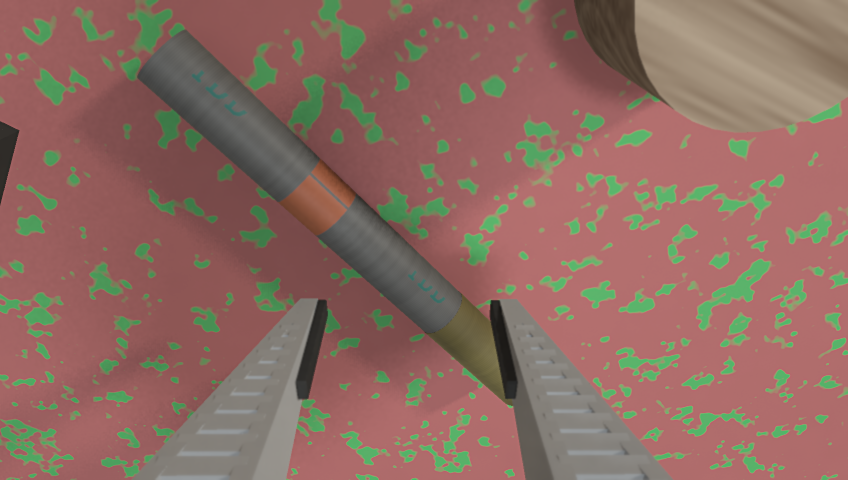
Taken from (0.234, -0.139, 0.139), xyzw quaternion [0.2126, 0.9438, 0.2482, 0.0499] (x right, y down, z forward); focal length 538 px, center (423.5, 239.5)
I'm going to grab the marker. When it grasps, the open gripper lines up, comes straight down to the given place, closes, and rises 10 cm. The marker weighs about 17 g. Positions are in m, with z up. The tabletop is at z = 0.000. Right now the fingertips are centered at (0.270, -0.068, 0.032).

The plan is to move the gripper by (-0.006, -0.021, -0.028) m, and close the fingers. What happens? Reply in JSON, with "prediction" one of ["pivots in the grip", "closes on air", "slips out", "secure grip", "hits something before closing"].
{"prediction": "hits something before closing"}

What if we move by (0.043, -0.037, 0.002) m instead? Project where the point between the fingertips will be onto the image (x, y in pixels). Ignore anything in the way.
(169, 259)

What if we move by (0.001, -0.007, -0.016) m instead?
(394, 252)

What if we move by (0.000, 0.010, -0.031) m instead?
(424, 269)

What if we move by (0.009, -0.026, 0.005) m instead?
(320, 249)

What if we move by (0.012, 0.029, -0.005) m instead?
(415, 385)

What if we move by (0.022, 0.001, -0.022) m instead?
(345, 291)
